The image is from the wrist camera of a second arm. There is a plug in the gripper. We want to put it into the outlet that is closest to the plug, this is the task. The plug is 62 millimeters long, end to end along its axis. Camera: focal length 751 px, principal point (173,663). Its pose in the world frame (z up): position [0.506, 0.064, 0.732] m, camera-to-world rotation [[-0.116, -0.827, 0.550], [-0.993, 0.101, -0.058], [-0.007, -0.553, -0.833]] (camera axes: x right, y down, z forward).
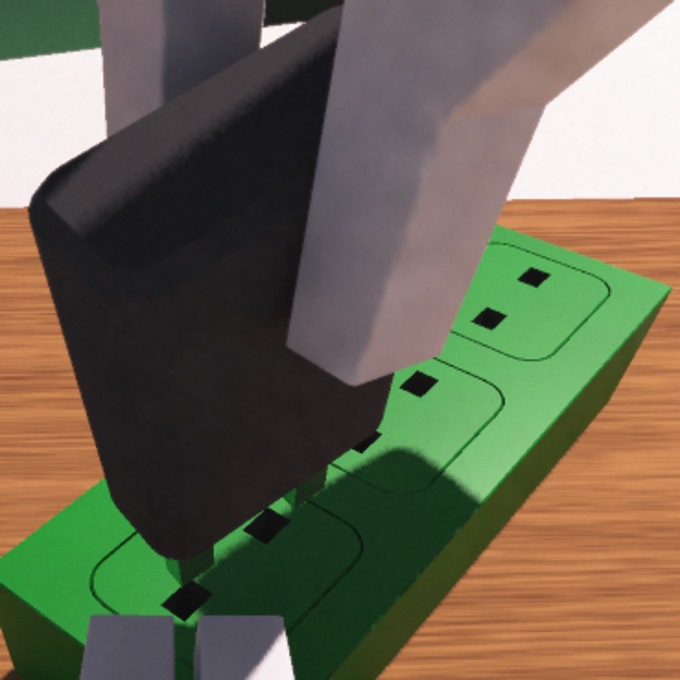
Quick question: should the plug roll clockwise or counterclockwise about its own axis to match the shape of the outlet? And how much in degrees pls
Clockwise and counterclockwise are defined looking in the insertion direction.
14° counterclockwise
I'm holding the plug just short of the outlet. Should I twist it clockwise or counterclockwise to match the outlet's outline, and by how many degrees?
Counterclockwise, 14 degrees.
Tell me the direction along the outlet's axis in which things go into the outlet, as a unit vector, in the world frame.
[0.00, 0.00, -1.00]
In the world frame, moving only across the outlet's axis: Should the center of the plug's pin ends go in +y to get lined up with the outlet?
yes
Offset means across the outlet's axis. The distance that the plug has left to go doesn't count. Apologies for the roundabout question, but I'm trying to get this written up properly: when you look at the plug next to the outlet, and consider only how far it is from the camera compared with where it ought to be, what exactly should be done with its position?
Move it farther from the camera
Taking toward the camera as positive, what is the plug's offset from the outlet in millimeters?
2 mm
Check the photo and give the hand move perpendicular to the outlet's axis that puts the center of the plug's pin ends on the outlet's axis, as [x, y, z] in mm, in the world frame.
[2.9, 1.9, 0.0]
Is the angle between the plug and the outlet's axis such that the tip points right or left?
right
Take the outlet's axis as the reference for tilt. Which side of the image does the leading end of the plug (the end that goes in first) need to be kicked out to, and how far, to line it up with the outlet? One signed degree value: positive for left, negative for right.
3°
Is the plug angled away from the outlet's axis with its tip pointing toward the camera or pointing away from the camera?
away
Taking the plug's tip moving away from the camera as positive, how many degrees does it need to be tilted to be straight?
-13°
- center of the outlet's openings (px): (228,561)
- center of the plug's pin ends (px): (246,529)
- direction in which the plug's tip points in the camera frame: [0.09, 0.36, 0.93]
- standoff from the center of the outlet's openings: 11 mm
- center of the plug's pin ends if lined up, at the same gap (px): (232,517)
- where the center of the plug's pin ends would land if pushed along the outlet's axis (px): (242,573)
